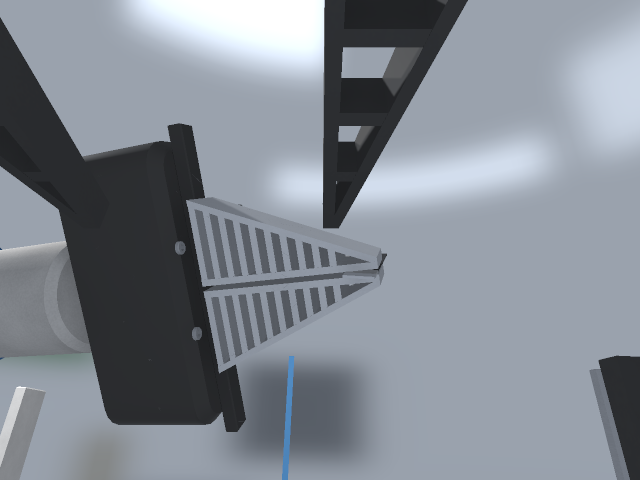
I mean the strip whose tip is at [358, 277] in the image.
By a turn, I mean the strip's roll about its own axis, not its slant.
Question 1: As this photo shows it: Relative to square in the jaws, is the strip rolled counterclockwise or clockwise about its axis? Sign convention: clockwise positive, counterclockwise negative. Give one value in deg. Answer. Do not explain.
8
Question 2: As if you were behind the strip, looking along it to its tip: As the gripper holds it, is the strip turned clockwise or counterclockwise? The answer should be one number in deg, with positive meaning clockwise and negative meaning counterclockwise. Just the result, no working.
-8
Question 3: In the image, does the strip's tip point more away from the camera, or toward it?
Toward
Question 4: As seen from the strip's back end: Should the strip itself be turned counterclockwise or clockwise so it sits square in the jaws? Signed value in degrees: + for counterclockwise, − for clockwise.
-8
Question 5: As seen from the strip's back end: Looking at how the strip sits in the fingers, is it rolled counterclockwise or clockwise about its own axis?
Counterclockwise
